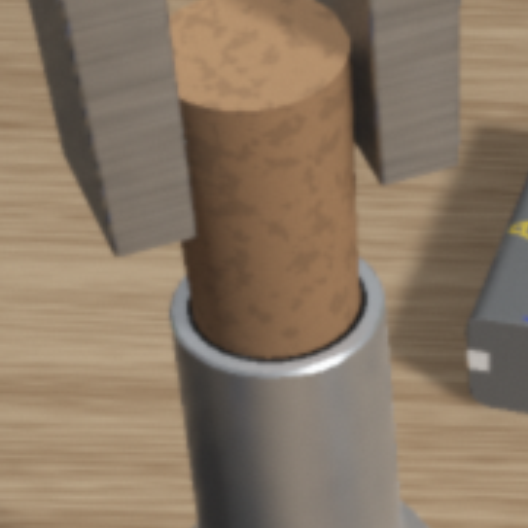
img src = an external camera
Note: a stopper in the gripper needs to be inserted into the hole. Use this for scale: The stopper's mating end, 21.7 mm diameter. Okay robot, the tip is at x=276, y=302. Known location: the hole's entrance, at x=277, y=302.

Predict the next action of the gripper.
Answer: It's lined up and straight, so guide it straight in.
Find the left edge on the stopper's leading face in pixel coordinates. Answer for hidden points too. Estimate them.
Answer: x=192, y=310
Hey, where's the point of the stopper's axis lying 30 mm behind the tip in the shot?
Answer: x=255, y=105
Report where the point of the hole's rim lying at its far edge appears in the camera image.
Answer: x=271, y=245
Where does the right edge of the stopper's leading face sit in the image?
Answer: x=359, y=294
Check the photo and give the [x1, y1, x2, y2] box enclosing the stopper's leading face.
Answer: [192, 248, 359, 357]
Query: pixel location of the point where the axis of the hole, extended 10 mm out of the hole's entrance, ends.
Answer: x=270, y=239
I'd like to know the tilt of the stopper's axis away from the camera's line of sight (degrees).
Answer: 49°
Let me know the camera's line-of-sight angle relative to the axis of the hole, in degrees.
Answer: 49°
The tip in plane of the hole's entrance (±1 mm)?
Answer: yes
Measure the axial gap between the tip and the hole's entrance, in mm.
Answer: 0.2 mm
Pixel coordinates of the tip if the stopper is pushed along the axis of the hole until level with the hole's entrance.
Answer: x=276, y=303
